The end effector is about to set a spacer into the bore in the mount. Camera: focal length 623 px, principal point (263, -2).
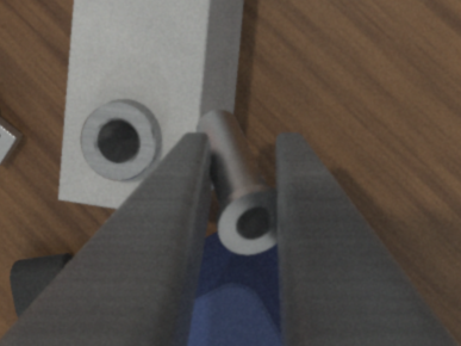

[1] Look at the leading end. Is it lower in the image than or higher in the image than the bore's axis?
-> higher
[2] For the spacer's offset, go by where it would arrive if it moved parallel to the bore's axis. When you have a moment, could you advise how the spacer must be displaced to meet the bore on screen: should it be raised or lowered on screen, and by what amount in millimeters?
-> Lowered, 5.1 mm
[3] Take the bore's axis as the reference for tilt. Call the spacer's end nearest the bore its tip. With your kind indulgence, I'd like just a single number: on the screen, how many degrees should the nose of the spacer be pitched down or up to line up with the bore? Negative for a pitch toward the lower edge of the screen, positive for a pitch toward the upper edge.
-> -16°
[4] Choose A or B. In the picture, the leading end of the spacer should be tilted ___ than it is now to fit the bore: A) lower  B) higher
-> A
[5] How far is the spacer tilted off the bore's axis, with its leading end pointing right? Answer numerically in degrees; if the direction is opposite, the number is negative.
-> -24
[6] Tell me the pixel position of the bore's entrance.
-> (116, 142)
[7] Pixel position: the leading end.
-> (217, 128)
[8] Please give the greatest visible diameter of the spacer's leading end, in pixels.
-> 43 px
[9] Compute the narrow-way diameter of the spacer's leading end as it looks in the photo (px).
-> 37 px
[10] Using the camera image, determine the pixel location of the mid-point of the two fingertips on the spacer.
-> (243, 168)
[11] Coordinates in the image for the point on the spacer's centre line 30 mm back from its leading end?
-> (250, 212)
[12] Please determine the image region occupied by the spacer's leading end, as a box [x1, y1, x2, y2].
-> [195, 109, 237, 147]
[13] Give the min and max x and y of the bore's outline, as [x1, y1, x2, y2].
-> [96, 120, 138, 164]
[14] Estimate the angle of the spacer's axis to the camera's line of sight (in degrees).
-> 32°
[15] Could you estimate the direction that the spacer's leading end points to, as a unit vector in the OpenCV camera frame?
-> [-0.27, -0.31, 0.91]
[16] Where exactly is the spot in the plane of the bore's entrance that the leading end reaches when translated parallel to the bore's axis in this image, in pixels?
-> (221, 124)
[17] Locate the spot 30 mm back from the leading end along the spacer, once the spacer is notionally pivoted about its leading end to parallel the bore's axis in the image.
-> (178, 168)
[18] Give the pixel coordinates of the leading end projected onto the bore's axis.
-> (109, 147)
